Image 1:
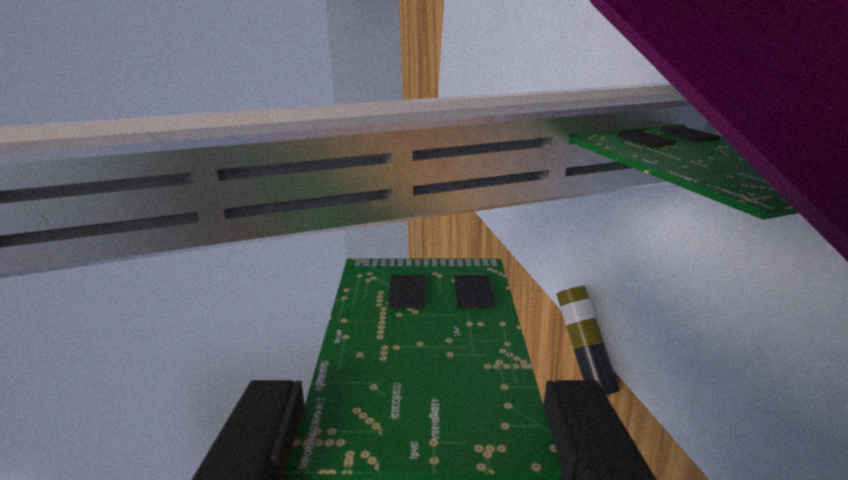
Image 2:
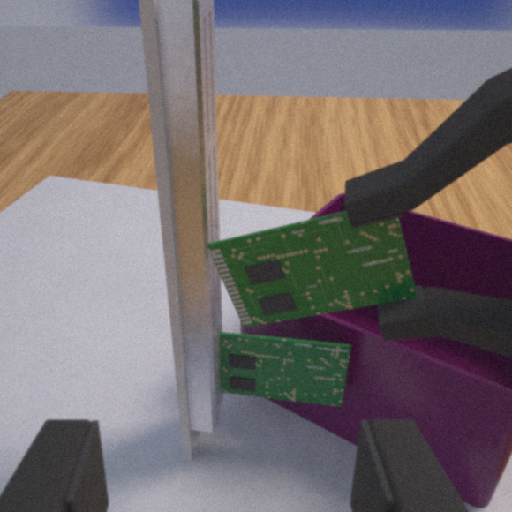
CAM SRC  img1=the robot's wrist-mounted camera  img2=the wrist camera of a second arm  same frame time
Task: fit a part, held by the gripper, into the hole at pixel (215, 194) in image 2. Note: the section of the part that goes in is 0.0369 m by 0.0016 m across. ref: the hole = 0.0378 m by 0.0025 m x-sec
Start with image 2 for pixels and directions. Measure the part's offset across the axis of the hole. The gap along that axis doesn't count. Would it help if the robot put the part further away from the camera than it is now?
Yes

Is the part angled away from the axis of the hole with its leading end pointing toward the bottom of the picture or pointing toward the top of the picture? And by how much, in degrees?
down, 16.5°

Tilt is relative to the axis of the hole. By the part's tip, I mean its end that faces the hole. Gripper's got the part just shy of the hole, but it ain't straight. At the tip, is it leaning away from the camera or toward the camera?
Away

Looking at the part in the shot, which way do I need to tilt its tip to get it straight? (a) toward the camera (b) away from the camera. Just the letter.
a
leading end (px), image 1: [424, 261]
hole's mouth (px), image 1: [308, 166]
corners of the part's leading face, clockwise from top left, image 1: [346, 258], [501, 258], [500, 264], [347, 264]
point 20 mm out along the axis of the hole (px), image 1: [326, 195]
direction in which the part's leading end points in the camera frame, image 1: [0.00, -0.43, 0.90]
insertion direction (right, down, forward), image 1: [-0.34, -0.39, 0.85]
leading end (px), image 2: [226, 287]
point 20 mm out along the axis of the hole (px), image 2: [269, 198]
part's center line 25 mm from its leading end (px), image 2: [293, 273]
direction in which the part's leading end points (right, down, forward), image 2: [-0.92, 0.20, 0.34]
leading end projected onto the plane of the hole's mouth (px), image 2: [205, 285]
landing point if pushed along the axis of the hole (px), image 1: [413, 248]

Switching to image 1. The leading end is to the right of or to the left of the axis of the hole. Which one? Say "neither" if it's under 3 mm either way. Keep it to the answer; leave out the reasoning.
right

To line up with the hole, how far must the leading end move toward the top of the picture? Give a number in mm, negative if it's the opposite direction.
23.9

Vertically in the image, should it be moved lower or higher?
Higher
